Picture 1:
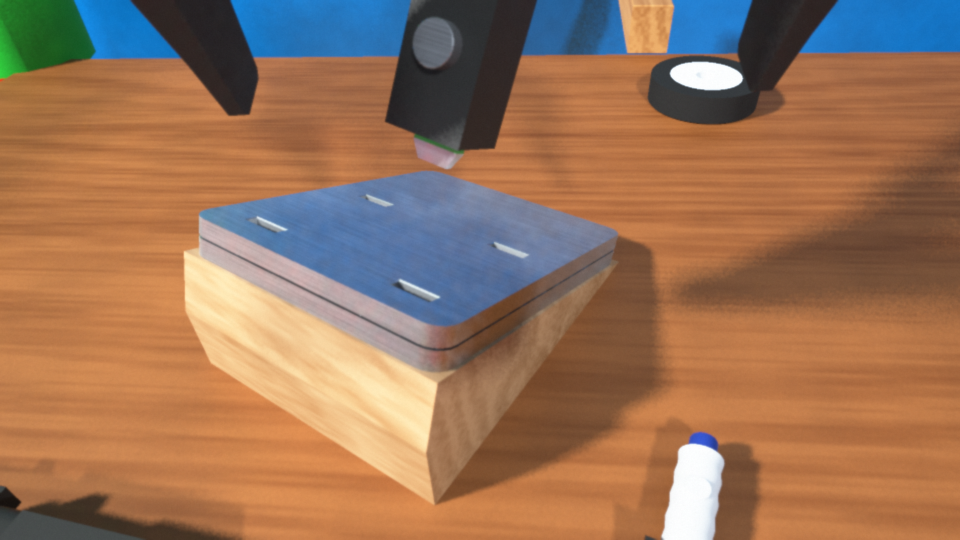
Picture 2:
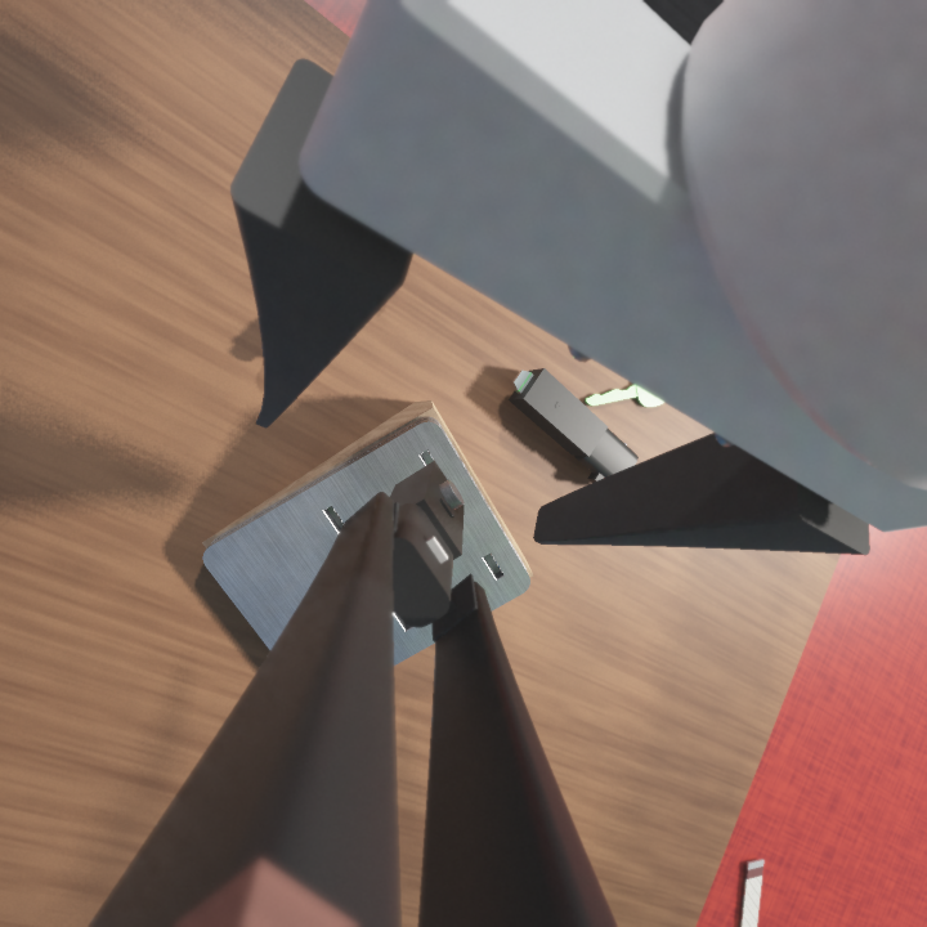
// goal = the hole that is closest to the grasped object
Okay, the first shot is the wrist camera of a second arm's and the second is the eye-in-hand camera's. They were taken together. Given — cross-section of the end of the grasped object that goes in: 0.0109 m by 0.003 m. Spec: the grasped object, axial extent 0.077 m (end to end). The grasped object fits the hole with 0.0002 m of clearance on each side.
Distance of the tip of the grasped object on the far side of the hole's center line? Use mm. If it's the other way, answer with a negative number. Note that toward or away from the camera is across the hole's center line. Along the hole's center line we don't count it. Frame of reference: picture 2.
1
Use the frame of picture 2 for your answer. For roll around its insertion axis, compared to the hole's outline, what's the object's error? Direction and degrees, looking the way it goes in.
Counterclockwise 3°
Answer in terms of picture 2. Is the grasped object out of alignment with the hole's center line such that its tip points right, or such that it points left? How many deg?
6° right
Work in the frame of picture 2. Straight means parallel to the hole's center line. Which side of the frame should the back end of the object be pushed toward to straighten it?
Right
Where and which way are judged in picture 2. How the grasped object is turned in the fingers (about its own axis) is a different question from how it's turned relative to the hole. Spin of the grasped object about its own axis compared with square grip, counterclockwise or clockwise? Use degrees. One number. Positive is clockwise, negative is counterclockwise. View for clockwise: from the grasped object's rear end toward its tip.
9
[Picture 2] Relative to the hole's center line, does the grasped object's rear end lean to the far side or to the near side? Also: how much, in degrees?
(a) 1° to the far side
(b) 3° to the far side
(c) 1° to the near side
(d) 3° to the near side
d
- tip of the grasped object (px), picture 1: [434, 163]
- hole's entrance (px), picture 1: [413, 290]
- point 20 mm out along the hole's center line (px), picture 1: [425, 206]
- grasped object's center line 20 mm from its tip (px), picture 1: [458, 66]
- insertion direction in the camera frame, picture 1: [-0.16, 0.91, 0.38]
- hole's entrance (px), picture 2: [431, 465]
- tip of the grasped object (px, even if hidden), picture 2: [431, 490]
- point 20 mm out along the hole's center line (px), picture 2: [433, 479]
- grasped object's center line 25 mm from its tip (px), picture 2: [425, 512]
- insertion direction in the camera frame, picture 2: [-0.08, -0.25, 0.96]
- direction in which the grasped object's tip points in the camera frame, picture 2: [0.02, -0.22, 0.98]
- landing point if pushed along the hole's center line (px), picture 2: [428, 467]
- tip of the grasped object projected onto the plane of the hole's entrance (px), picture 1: [416, 288]
